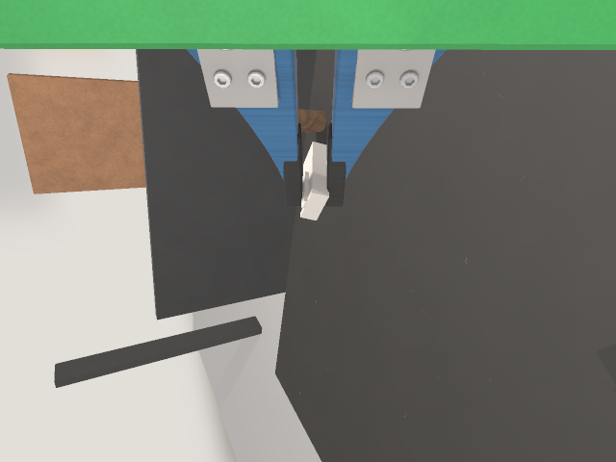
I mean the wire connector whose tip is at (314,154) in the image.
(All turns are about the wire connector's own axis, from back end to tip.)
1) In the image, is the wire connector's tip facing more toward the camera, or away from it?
away
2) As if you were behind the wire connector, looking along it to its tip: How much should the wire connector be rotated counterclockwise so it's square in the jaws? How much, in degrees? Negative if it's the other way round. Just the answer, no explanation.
18
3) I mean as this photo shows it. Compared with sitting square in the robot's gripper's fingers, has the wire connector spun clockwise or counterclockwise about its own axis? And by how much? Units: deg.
clockwise, 18°
